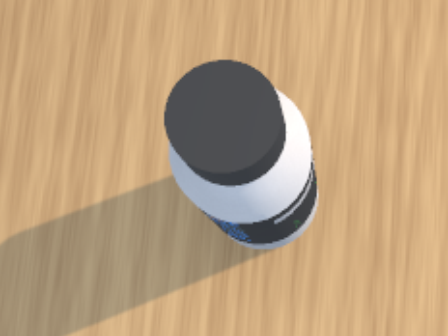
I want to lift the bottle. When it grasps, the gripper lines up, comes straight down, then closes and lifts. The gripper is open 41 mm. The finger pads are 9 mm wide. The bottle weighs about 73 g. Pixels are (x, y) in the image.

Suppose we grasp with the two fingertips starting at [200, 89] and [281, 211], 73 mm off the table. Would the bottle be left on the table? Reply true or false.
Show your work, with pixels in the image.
Way in: clear.
The fingers overlap it by 26 mm from their tips.
Width at the pads: 35 mm
Once gripped, the pads press on it about 25° from head-on.
Weight: about 73 g
Center of mass: [250, 168], 0 mm horizontally from the middle of where it's gripped
The pads can hold that.
Answer: false
